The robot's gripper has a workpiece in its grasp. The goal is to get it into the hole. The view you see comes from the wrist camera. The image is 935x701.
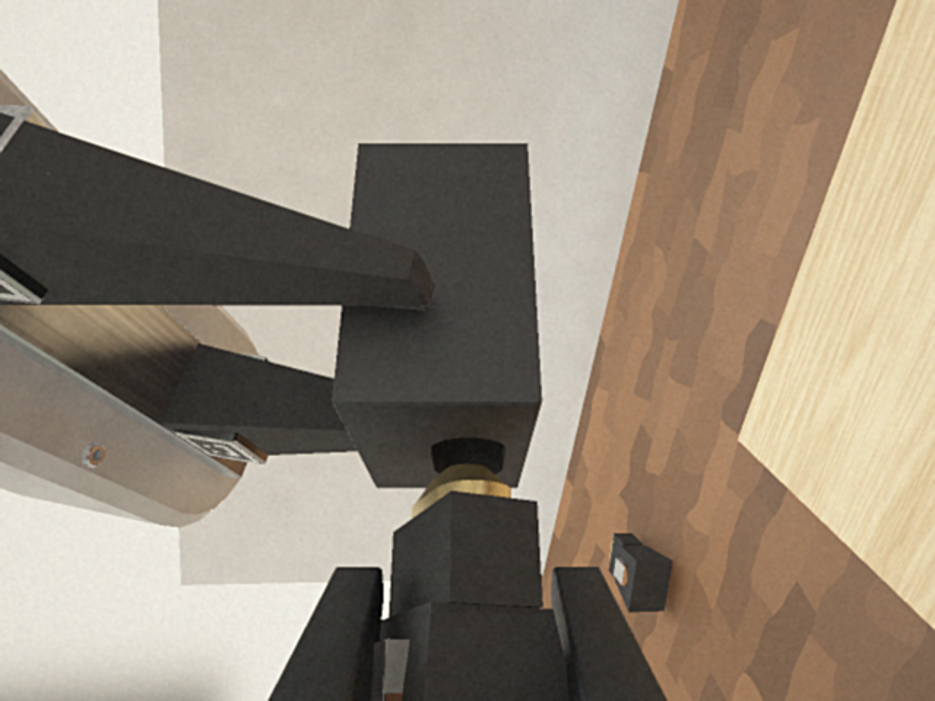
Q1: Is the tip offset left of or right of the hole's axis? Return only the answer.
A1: left

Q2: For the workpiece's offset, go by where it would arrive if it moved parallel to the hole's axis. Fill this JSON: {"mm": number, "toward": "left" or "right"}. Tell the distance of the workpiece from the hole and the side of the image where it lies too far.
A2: {"mm": 1.5, "toward": "left"}

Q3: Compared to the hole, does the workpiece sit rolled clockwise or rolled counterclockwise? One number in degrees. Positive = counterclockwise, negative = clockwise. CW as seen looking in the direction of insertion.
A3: -23.1

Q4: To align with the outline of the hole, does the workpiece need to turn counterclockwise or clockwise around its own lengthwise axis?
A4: counterclockwise

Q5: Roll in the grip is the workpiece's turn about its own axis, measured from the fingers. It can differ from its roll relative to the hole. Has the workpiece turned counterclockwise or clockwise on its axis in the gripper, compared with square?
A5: clockwise
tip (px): (459, 476)
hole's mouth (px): (468, 459)
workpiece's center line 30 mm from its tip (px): (457, 680)
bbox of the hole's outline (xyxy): [430, 437, 505, 477]
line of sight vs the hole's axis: 73.4 deg
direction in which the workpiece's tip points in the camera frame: [0.00, -0.88, 0.48]
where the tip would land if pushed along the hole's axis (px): (459, 458)
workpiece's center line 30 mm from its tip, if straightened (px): (458, 680)
